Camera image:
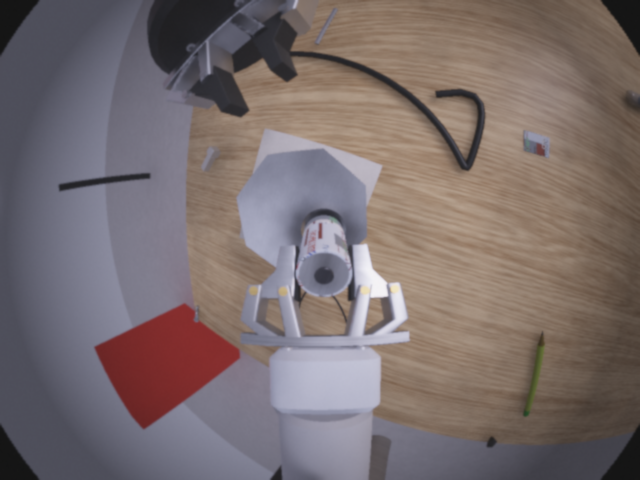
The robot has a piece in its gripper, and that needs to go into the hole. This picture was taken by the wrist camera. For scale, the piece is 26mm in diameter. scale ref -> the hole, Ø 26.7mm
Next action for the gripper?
It's lined up and straight, so push it straight in.
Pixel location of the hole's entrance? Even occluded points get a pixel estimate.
(323, 230)
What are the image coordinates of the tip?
(323, 234)
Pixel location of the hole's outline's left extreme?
(304, 230)
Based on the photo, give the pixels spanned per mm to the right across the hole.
1.5
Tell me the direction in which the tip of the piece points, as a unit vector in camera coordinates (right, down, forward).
[0.01, -0.40, 0.92]
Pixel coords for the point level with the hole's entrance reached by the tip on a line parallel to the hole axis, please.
(323, 230)
